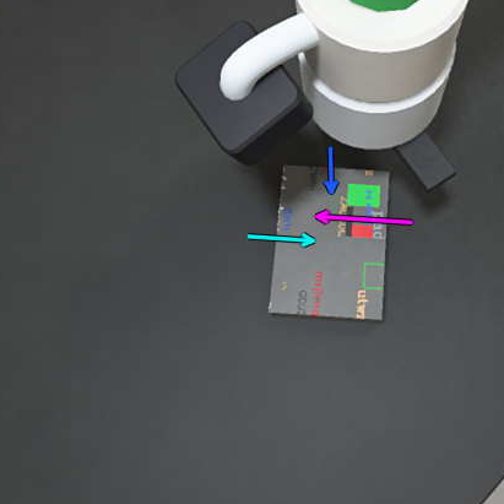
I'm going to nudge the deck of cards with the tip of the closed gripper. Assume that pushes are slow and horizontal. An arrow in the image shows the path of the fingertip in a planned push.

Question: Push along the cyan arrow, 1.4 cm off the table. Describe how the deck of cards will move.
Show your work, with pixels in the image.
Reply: The push goes from (249, 236) to (313, 240).
In the image, it goes mostly right.
The center of mass is at (331, 243).
The push's line passes through the center of mass.
Pushing right, through the center of mass, slides it with almost no turn.
Answer: It slides along with almost no turn.
